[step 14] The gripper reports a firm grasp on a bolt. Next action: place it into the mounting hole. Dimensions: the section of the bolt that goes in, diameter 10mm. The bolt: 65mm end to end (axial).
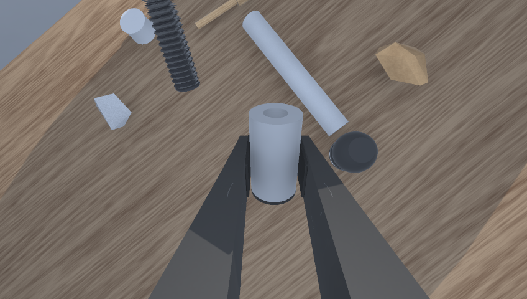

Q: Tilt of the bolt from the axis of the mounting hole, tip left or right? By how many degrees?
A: Right, 8°
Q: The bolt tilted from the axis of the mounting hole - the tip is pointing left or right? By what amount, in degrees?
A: Right, 8°
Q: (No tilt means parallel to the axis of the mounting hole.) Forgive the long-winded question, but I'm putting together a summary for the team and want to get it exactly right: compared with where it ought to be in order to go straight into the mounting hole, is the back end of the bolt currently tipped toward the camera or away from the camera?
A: Toward
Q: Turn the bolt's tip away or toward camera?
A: toward
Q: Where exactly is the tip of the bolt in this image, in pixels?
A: [188, 86]
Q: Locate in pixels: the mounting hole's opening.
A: [275, 112]
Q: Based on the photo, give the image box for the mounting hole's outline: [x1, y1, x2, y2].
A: [263, 108, 288, 117]
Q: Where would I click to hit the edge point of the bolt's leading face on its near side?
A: [186, 91]
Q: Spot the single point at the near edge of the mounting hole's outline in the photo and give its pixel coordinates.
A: [278, 117]
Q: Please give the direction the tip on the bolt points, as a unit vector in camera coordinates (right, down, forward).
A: [0.12, 0.77, 0.63]
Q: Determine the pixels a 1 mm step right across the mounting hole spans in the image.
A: 2.3
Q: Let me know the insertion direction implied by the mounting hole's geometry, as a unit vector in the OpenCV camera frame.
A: [0.00, 0.85, 0.53]
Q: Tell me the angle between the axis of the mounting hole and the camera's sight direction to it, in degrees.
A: 67°
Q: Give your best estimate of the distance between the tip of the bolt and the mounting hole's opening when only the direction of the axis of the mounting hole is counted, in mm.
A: 12 mm
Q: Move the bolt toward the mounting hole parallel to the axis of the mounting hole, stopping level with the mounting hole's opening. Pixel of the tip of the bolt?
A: [192, 114]
